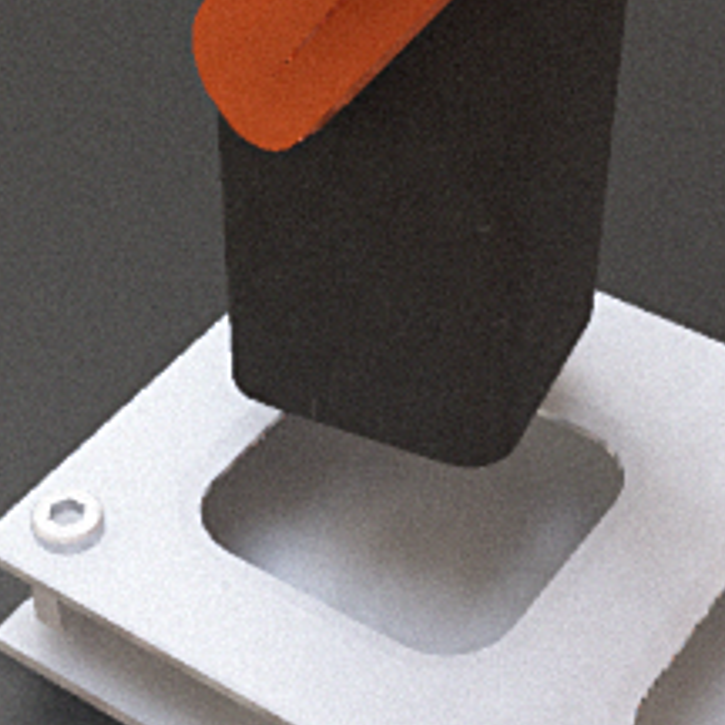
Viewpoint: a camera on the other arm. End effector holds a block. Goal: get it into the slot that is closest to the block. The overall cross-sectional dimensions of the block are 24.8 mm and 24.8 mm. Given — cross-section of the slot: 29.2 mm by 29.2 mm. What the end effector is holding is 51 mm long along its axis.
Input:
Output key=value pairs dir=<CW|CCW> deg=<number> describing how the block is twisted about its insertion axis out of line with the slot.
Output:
dir=CCW deg=9
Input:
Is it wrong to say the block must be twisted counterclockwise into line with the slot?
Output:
Yes
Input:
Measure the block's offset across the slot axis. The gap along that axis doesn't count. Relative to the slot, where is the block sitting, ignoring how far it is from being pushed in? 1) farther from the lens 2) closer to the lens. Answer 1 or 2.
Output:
1
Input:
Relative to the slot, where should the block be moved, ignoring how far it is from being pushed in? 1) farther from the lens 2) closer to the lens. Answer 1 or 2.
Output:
2
